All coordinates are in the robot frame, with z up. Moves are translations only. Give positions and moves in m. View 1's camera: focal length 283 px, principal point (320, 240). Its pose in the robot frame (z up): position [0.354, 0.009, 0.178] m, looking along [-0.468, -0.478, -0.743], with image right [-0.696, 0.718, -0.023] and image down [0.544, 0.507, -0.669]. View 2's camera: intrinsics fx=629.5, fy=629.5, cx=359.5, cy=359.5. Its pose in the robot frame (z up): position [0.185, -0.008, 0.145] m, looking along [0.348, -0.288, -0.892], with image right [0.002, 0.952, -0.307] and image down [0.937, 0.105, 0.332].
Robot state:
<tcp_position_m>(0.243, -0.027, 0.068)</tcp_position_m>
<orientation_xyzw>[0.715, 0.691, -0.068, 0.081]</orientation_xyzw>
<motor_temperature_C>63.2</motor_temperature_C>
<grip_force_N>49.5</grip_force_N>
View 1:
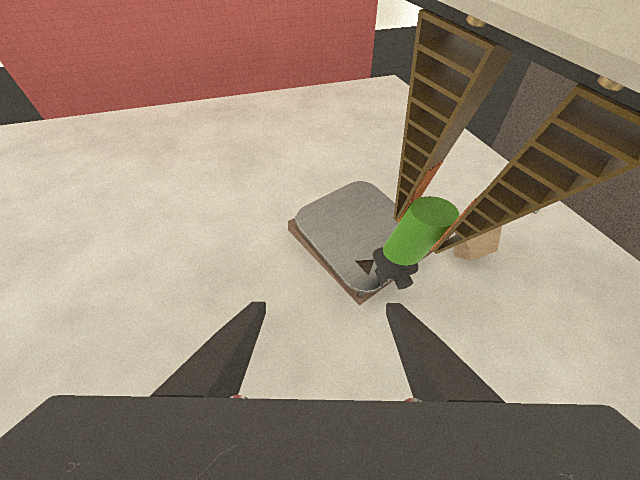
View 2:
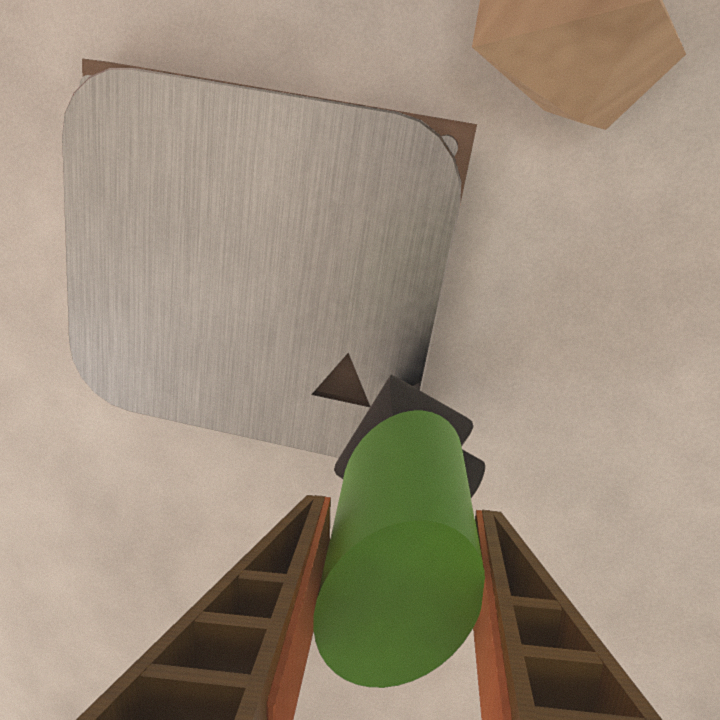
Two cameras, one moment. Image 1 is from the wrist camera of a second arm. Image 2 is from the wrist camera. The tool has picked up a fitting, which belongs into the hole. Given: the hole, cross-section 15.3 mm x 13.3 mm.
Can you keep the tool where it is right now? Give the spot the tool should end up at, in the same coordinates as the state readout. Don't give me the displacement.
(0.243, -0.027, 0.068)

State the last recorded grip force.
49.5 N
